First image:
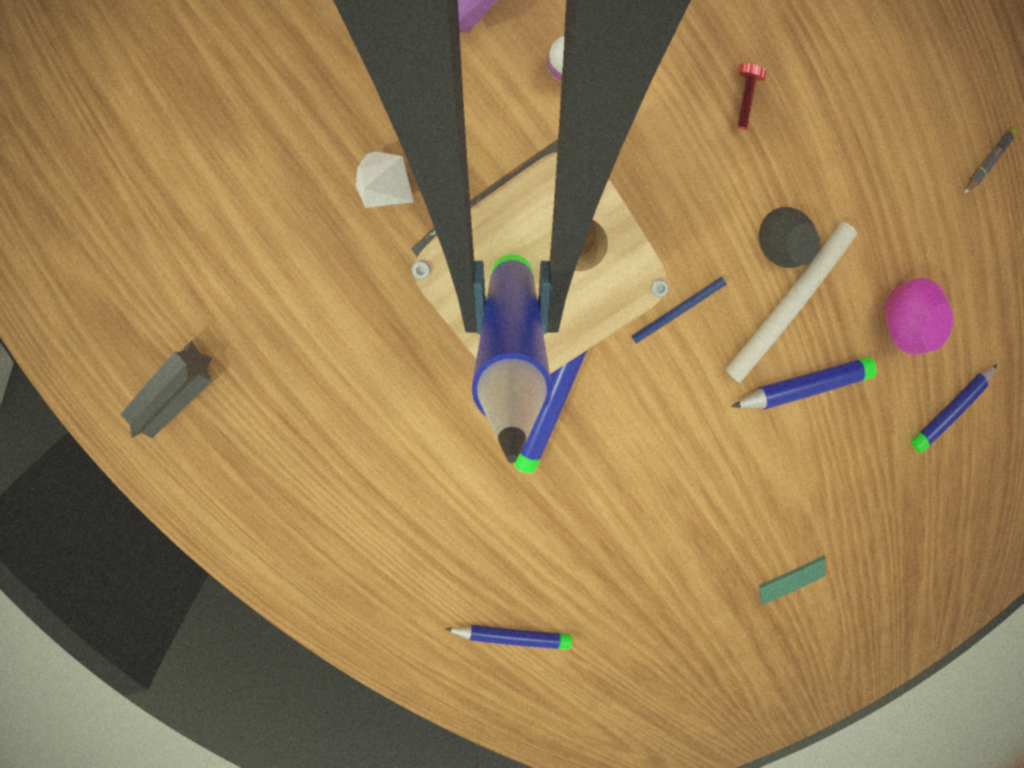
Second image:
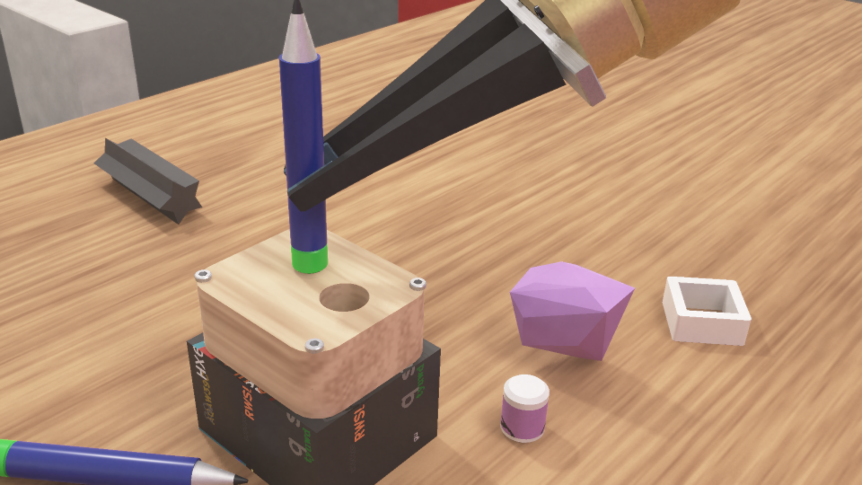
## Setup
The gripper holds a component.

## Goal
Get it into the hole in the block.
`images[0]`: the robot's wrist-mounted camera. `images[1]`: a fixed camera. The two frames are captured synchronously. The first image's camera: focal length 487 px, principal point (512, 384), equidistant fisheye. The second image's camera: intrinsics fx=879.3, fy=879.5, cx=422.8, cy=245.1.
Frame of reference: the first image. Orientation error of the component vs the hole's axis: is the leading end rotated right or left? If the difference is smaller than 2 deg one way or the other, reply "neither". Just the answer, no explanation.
neither
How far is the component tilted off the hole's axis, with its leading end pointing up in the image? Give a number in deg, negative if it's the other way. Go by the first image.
0.0
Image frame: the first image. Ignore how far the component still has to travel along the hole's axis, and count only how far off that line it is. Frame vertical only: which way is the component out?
Toward the bottom
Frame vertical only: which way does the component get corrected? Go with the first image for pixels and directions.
Toward the top
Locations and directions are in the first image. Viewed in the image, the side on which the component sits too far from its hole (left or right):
Left
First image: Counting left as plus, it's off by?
24.0 mm
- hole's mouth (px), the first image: (580, 244)
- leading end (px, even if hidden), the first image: (512, 273)
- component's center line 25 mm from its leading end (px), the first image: (512, 293)
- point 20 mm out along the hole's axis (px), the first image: (588, 255)
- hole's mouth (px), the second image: (344, 297)
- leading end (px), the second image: (310, 265)
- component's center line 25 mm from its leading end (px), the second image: (307, 212)
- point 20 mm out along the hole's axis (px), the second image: (343, 253)
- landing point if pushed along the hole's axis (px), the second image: (310, 267)
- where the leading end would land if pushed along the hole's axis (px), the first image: (512, 273)
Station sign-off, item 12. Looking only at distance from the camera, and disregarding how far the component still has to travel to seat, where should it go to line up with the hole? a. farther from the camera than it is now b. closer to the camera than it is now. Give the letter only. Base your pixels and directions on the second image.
b
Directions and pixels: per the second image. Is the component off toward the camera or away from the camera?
away from the camera
